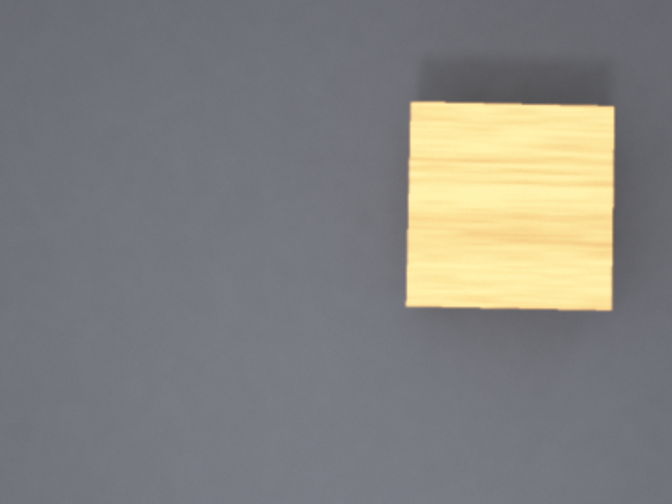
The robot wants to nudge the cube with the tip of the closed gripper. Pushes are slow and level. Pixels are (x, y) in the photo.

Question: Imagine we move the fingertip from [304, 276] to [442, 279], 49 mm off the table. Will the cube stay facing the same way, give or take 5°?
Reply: No
